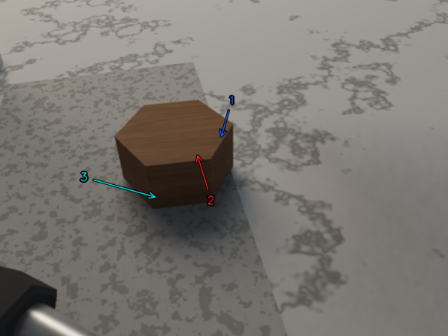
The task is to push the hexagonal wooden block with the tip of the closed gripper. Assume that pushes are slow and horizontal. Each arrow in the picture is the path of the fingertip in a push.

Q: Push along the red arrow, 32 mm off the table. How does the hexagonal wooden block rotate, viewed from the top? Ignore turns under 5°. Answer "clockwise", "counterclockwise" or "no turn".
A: counterclockwise
